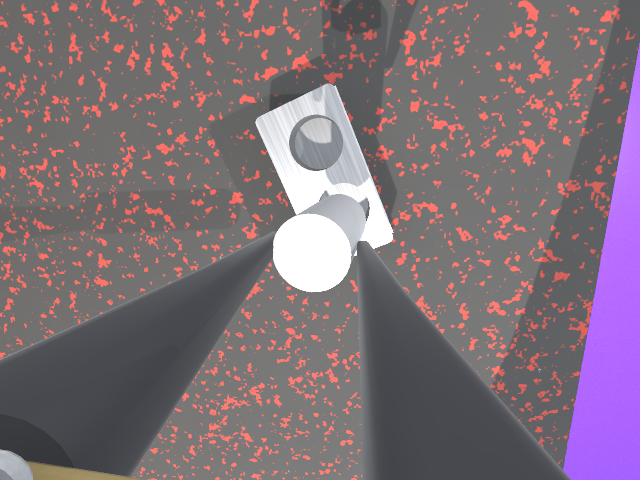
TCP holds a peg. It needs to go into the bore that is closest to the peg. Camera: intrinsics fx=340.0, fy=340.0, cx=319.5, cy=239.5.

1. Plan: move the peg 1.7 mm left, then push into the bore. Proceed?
Not yet. That move goes the wrong way. Swing the peg's tail end 7 deg right, pivoting on its tip. Move the peg 1.7 mm right. Then push it straight in.
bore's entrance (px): (343, 209)
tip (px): (338, 221)
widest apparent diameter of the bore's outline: 52 px
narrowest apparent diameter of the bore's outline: 51 px
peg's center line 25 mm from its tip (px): (330, 230)
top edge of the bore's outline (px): (344, 182)
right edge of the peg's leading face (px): (365, 222)
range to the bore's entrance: 21.5 cm
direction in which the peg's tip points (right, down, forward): [0.21, -0.23, 0.95]

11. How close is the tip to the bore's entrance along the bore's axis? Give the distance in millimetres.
Can't tell exactly when looking along the axis: about 17 to 40 mm. A look from the side would help.
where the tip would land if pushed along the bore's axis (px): (340, 210)
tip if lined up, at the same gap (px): (342, 220)
